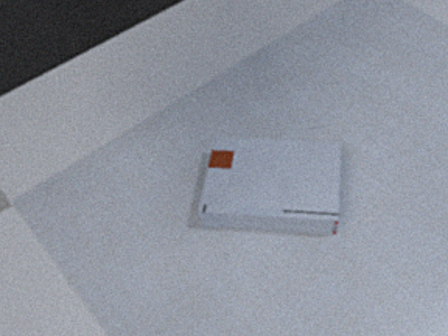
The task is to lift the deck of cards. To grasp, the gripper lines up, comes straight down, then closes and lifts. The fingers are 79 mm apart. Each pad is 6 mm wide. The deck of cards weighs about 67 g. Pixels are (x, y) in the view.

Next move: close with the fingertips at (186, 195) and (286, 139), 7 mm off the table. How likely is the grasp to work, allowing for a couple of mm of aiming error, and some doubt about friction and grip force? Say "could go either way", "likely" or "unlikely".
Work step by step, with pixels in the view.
Way in: clear.
The fingers overlap it by 10 mm from their tips.
They meet a corner or a slope.
That's too steep for friction to hold.
Answer: unlikely
